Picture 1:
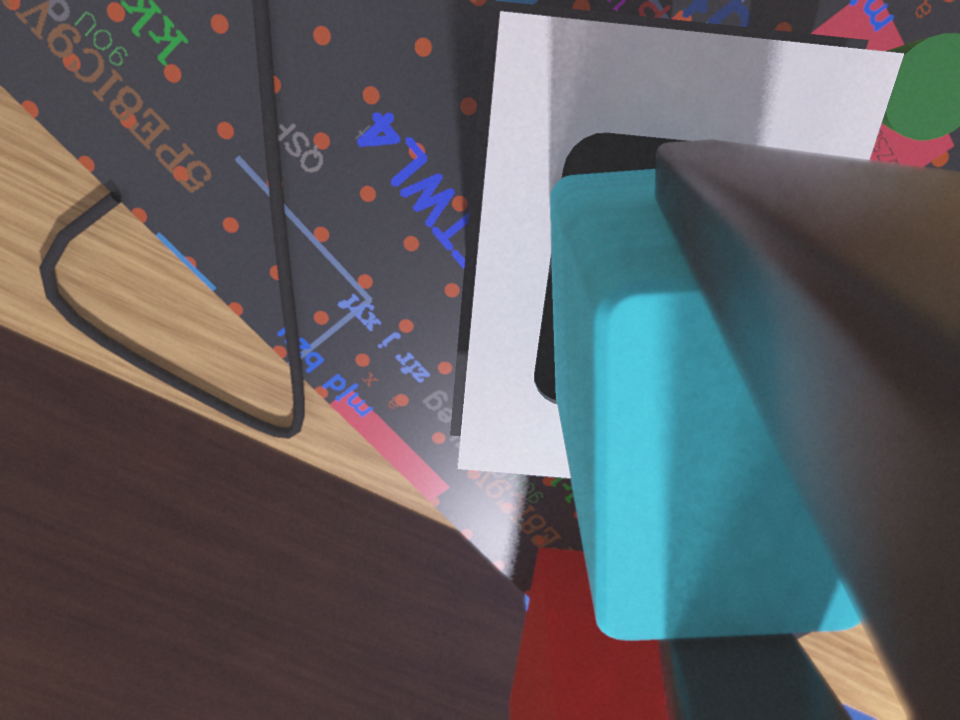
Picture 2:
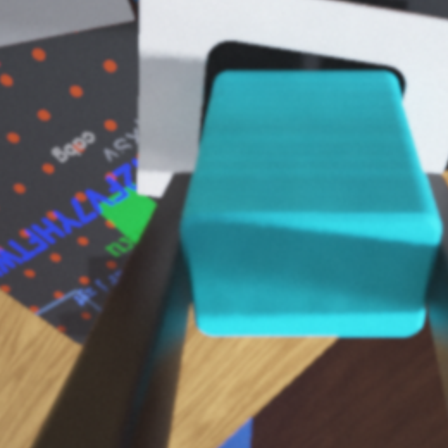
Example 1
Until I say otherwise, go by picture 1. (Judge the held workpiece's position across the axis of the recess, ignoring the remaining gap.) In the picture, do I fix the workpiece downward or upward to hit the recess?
Fix it upward in the picture.
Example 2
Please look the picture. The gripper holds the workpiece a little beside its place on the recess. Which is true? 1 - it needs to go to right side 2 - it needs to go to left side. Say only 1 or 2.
1
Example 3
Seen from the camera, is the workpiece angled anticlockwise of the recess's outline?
Yes
